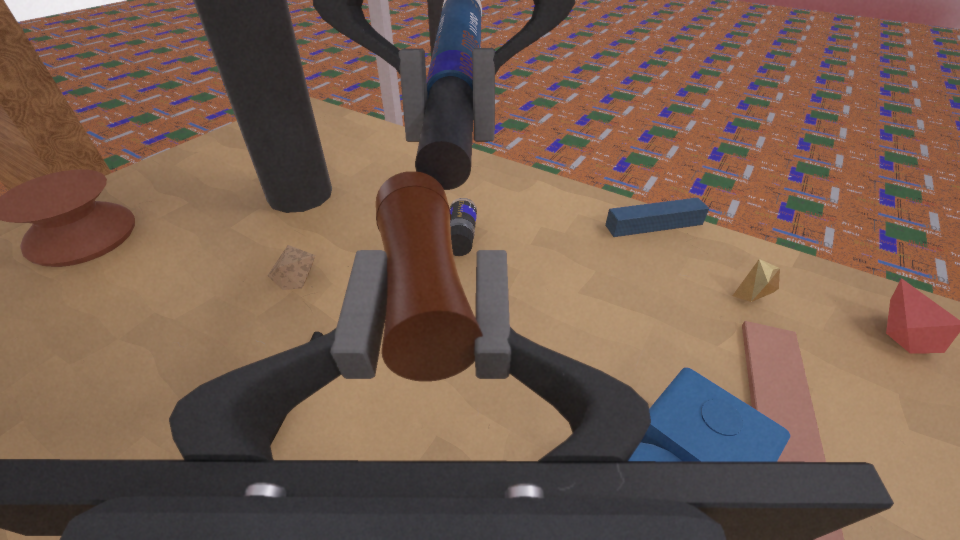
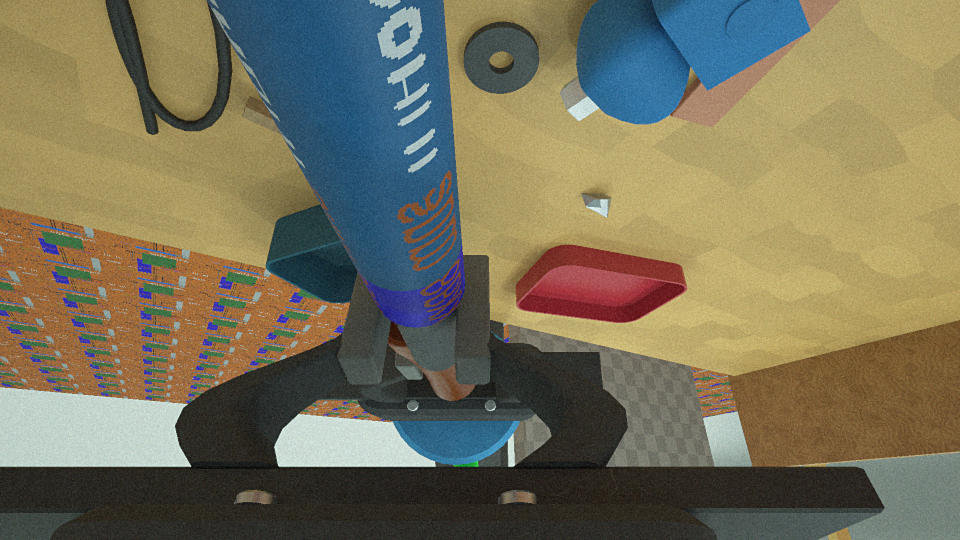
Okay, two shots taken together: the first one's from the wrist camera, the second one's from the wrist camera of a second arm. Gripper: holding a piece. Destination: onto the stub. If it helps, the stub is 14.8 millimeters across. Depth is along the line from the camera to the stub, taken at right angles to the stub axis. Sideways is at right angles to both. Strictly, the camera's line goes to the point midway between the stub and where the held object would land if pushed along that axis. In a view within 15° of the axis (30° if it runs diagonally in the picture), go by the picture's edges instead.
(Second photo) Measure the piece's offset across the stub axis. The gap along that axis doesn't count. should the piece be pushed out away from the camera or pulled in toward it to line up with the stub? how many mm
pulled in toward the camera, 12.2 mm
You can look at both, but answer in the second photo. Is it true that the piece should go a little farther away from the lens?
No
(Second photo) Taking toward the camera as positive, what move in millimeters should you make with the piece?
12.2 mm
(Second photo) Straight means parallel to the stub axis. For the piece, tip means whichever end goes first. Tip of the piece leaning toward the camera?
No
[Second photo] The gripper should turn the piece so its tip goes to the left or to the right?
So the tip goes to the right.
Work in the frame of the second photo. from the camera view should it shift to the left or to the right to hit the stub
to the right
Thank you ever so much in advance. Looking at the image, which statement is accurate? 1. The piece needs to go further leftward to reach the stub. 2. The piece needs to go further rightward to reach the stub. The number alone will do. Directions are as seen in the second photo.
2
